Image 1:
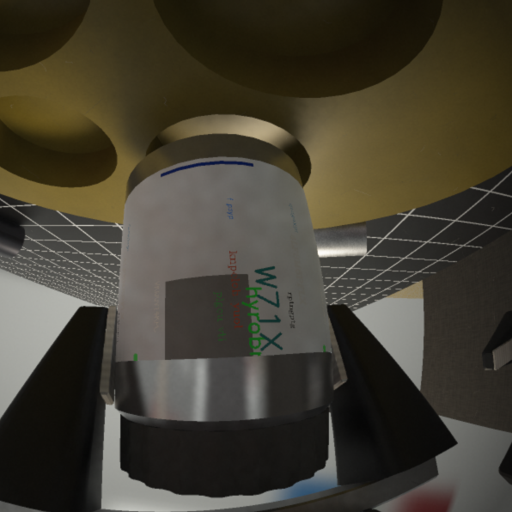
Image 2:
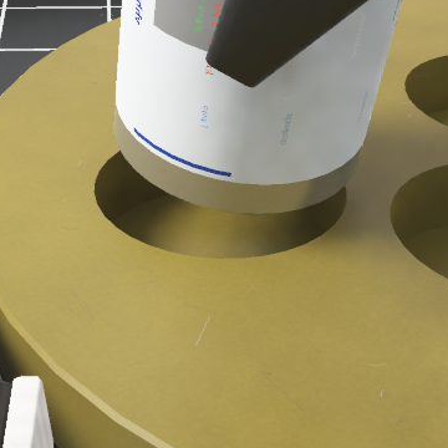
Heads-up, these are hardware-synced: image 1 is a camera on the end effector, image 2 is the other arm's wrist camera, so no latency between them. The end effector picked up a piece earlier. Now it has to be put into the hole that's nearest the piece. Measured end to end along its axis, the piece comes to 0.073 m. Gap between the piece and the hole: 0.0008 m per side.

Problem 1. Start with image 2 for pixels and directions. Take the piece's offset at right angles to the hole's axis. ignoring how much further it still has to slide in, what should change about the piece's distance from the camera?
make it closer
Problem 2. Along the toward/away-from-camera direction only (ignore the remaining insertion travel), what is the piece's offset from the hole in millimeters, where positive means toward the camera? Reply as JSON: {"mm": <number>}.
{"mm": -4.1}
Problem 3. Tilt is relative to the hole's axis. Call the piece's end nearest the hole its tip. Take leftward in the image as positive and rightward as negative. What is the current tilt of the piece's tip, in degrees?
5°
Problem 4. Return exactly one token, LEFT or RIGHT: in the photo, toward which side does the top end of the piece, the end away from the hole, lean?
RIGHT
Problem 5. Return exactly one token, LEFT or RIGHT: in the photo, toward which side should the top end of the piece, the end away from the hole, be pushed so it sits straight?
LEFT
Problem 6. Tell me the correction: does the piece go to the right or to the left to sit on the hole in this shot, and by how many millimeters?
To the left, 2.9 millimeters
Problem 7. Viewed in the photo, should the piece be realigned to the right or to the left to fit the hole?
Left
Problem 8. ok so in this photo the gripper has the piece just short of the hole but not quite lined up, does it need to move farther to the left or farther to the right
farther to the left
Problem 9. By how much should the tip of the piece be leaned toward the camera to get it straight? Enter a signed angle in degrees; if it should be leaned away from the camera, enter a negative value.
8°
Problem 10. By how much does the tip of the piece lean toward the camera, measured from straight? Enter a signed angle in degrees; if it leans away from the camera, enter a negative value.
-8°
